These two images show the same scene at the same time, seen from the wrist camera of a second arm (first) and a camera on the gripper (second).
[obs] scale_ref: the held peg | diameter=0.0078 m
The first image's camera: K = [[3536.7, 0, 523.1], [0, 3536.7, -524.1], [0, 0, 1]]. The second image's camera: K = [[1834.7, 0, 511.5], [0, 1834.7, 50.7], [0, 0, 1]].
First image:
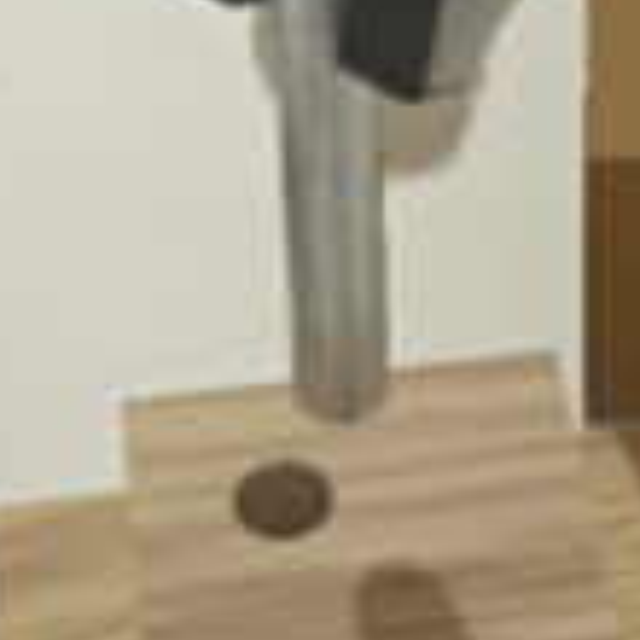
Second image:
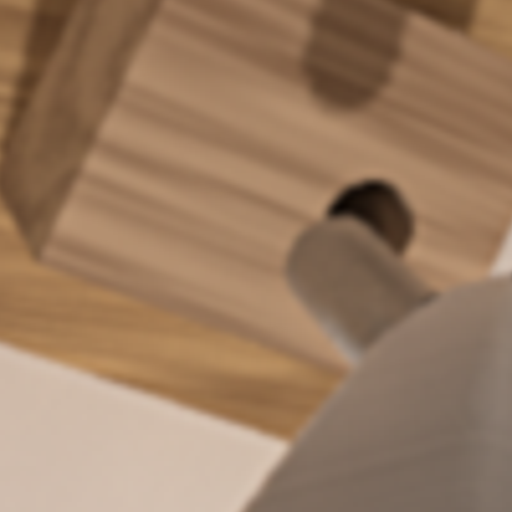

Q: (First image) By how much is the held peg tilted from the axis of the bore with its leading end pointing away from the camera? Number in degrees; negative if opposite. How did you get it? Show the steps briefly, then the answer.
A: If it were straight, the held peg would be seen about 43° from end-on
It's seen about 45° from end-on
Its rear end leans 45 - 43 = 2° further from the camera, so its leading end points nearer to the camera
Final answer: -2
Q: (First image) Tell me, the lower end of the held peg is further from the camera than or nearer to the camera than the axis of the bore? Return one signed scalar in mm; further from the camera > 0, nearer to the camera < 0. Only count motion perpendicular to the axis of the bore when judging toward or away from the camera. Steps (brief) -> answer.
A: The first image: leading end at [341, 398], bore at [282, 500]
The second image: leading end at [329, 260], bore at [369, 227]
Let g be the gap along the axis, d the offset away from the first image's camera, and s the offset to the right in the first image
s ≈ 5.0 mm
In the first image it looks 7.3 mm out along the axis: 0.66 g + 0.75 d - 0.01 s = 7.3
In the second image it looks 3.9 mm across the axis (down is positive): 0.98 d + 0.21 s = 3.9
Solving: g = 7.8 mm, d = 2.9 mm
Final answer: +2.9
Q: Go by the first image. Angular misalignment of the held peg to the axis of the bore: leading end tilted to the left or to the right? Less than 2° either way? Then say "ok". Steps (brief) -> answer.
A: Leading end at [341, 398]
30 mm back along its center line: [328, 103]
If it were straight, that would be at [330, 111]
The difference has a component of 2.2 px to the left
At about 13.59 px/mm, that's 2.2 / 13.59 = 0.2 mm
Its rear end leans asin(0.2 / 30) = 0° that way
Final answer: ok
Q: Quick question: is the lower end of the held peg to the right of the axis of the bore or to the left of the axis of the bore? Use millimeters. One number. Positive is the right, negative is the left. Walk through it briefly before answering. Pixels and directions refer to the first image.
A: Leading end at [341, 398], bore at [282, 500]
Gap along the axis ≈ 7.7 mm
Pushed straight in, it lands at [344, 467]
Its miss has a component of 63.1 px to the right
Scale that way ≈ 12.7 px/mm
Offset = 63.1 / 12.7 = 5.0 mm
Final answer: +5.0
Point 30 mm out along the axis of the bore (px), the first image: [268, 220]
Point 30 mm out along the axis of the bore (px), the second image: [510, 346]
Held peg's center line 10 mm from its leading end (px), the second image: [370, 303]
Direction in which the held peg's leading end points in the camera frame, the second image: [-0.38, -0.21, 0.90]
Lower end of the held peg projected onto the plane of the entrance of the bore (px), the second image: [301, 233]
